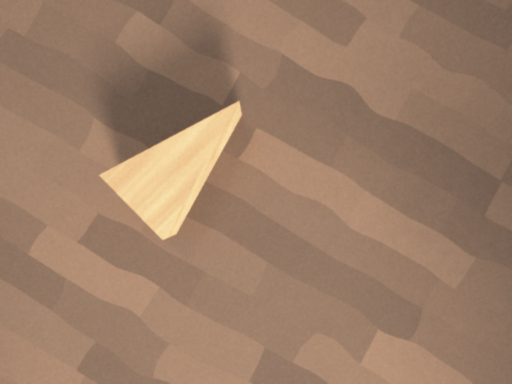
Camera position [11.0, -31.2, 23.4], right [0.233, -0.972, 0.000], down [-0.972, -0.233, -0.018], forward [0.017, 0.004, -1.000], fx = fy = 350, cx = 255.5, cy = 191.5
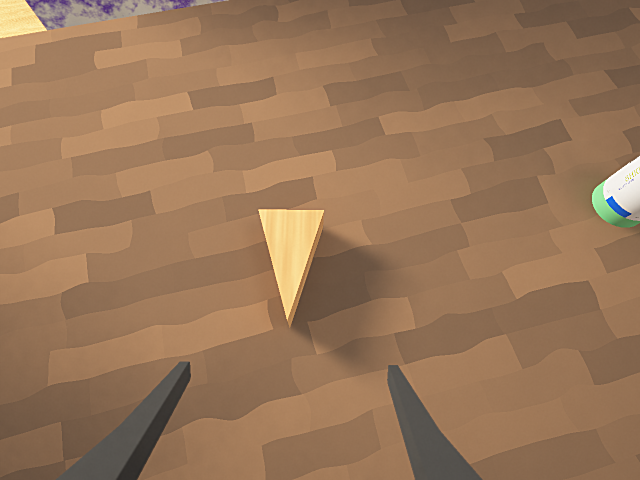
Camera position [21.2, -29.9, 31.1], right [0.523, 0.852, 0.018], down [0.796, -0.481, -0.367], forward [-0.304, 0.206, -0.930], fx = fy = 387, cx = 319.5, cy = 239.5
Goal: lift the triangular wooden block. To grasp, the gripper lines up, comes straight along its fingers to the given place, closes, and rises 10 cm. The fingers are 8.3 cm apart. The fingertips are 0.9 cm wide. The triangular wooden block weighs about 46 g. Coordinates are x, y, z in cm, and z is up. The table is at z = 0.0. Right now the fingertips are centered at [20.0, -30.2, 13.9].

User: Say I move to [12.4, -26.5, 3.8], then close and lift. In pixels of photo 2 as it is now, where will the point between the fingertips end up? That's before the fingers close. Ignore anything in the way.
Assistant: [289, 258]

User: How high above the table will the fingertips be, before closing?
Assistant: 3.8 cm

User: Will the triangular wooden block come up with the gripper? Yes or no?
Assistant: No
